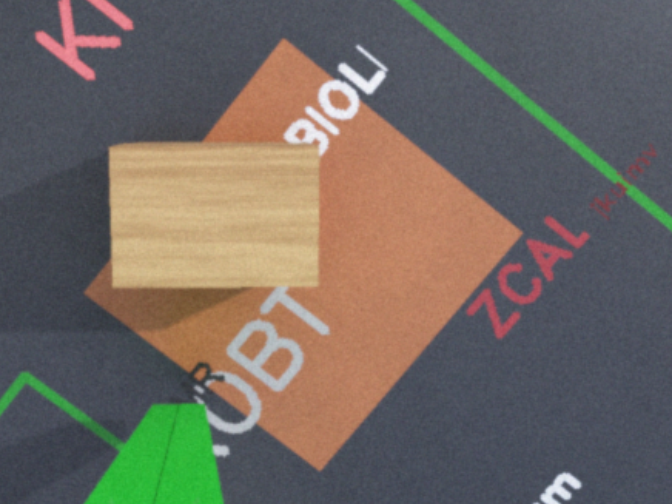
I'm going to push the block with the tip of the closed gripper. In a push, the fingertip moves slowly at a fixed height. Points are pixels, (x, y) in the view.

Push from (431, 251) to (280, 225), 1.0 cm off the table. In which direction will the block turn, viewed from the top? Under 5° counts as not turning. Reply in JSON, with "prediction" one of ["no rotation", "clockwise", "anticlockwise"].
{"prediction": "no rotation"}

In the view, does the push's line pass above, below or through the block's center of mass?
Through it

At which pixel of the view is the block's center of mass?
(216, 210)

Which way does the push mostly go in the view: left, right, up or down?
left
